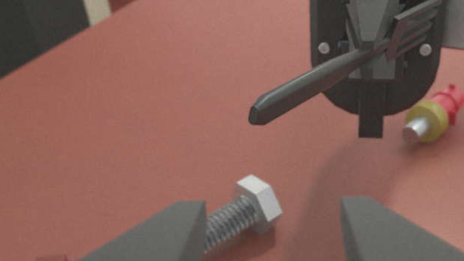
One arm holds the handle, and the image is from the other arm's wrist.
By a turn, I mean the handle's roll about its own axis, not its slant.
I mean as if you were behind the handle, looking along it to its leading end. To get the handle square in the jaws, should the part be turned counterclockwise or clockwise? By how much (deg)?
20° clockwise
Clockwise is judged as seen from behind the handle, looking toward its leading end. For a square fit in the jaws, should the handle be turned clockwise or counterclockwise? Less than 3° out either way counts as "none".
clockwise
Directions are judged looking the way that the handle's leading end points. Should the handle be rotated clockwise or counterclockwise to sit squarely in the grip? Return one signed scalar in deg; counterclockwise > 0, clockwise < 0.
-20
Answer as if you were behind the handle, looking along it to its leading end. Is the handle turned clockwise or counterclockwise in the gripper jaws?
counterclockwise
